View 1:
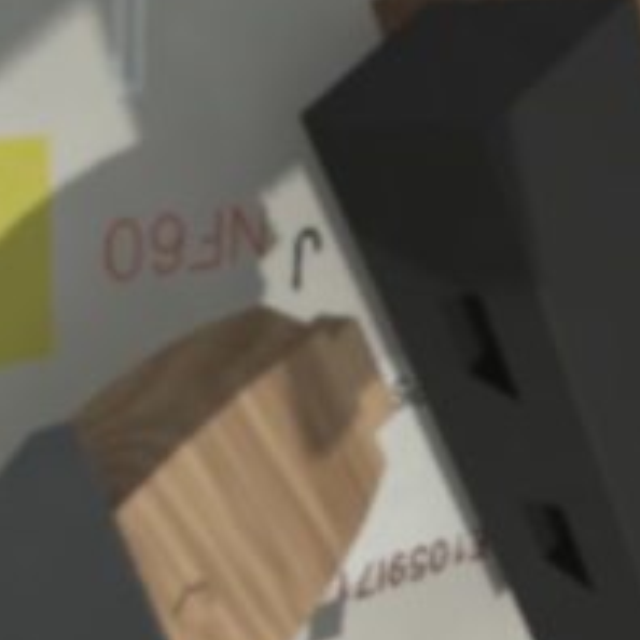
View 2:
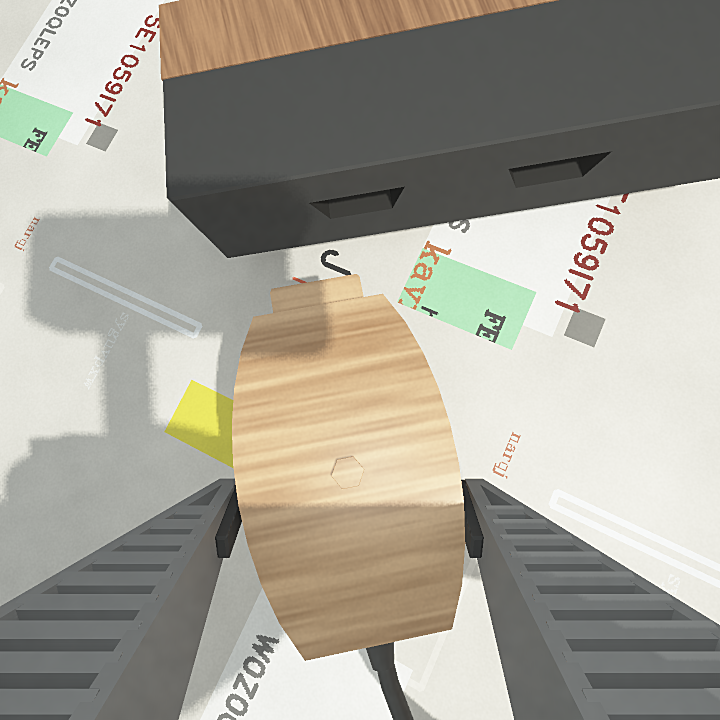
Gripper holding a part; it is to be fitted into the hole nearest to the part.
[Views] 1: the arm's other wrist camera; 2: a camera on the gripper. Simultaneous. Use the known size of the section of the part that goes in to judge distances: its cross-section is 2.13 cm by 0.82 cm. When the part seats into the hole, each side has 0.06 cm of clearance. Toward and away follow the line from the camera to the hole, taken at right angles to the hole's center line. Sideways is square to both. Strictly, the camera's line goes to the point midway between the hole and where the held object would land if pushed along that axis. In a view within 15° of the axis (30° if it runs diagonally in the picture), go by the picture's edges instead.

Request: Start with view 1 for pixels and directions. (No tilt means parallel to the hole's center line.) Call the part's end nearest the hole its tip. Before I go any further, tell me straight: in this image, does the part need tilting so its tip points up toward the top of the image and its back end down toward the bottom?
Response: No
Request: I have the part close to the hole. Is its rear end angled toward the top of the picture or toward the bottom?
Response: Bottom
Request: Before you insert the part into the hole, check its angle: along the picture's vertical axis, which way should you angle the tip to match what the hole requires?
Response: Down
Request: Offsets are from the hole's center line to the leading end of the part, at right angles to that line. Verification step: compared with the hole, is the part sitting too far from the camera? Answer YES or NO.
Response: NO
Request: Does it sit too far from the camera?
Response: No.
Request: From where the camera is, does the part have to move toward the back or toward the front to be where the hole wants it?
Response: back
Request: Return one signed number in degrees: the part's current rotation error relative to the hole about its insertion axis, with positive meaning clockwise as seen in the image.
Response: 7
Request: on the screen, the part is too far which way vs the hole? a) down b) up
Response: b
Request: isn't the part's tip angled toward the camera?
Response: yes
